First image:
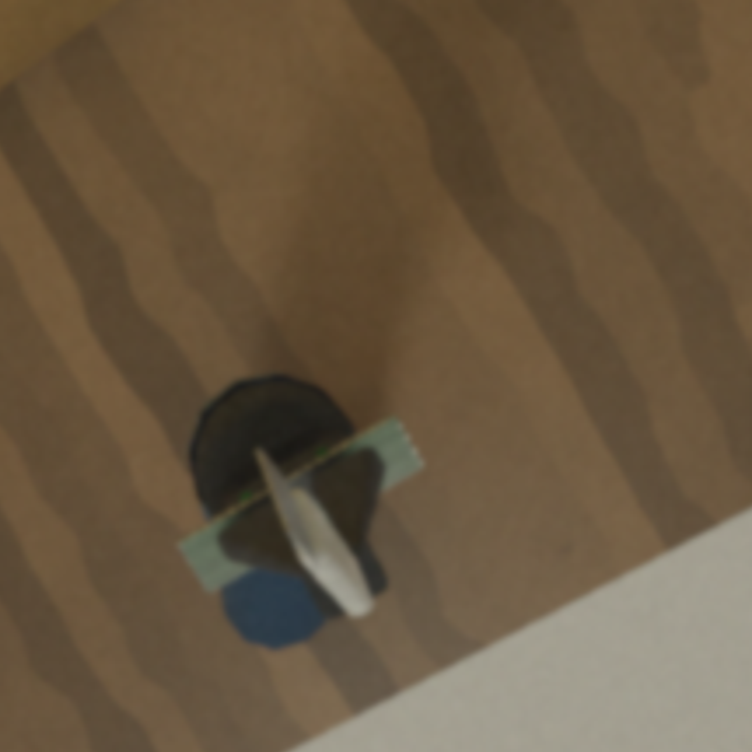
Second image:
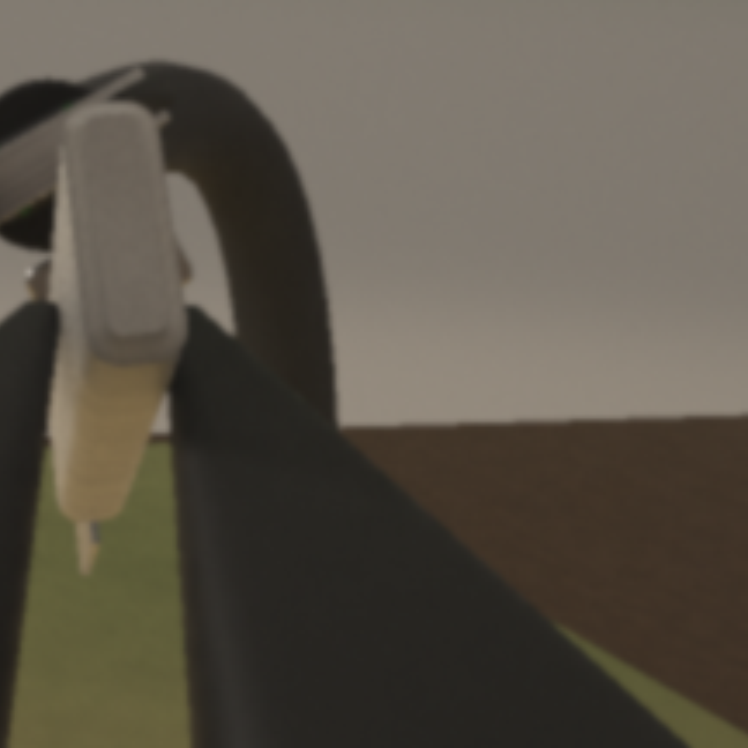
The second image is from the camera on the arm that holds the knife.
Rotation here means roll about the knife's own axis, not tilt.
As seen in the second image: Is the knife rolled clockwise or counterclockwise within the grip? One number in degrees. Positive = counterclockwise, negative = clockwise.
+9
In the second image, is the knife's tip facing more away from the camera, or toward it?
Away
